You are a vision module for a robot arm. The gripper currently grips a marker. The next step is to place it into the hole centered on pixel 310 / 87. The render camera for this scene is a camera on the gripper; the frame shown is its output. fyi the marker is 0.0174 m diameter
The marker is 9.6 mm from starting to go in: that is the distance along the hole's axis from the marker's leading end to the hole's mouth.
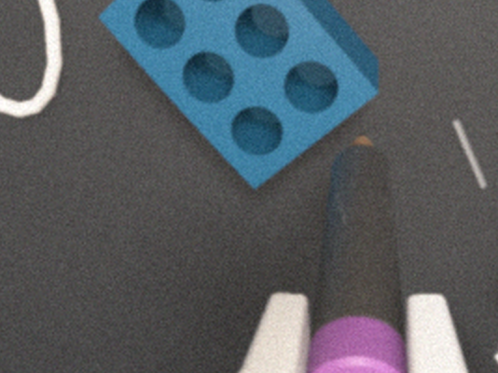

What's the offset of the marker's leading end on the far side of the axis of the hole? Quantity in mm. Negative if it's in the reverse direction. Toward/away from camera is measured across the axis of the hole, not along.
10.3
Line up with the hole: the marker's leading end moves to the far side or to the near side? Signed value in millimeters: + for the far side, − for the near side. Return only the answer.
-10.3
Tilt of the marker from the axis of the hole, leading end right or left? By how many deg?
left, 1 degree
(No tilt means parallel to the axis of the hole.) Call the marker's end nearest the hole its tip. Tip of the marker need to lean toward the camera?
Yes
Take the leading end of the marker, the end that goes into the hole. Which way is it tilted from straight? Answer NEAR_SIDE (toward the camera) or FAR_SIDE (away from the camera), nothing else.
FAR_SIDE
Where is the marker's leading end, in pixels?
(362, 135)
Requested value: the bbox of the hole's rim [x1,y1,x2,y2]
[283, 60, 338, 113]
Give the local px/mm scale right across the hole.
2.9
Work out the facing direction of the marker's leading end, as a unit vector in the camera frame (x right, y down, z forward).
[-0.02, -0.28, 0.96]
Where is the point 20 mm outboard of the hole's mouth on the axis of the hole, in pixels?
(304, 106)
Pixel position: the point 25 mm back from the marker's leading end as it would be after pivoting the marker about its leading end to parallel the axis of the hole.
(360, 165)
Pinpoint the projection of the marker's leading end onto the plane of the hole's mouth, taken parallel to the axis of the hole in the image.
(362, 125)
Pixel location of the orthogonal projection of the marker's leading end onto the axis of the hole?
(308, 96)
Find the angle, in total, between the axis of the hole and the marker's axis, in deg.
3 degrees
